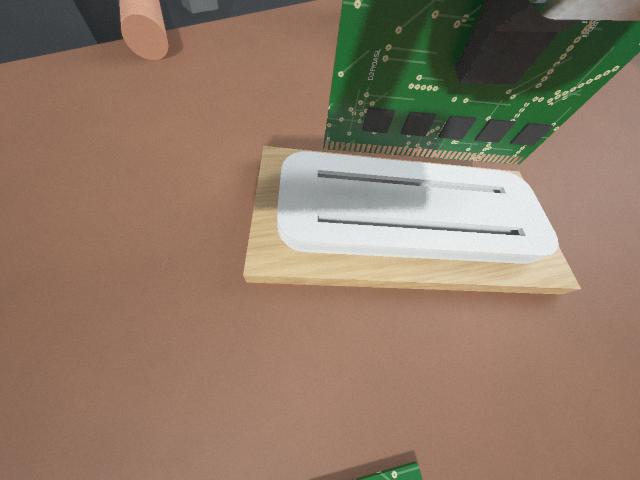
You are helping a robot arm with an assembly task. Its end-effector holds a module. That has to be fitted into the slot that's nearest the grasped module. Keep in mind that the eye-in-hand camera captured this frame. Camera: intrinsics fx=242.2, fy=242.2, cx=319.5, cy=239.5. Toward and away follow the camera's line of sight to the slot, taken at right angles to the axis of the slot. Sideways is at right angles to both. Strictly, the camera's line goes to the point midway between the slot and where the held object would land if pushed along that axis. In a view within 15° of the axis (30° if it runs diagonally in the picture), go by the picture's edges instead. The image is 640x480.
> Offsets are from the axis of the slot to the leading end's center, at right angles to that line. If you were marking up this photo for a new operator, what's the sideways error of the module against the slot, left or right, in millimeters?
Left, 2.9 mm

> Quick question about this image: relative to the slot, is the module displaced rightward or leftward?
It's displaced leftward.

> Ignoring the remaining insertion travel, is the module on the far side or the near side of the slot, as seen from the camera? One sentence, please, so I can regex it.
It is on the far side.

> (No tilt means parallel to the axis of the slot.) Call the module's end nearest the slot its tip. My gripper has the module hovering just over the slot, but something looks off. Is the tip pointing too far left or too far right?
Too far right.

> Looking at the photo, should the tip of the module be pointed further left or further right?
It should be pointed further left.

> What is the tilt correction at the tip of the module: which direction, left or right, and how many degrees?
Left, 2°
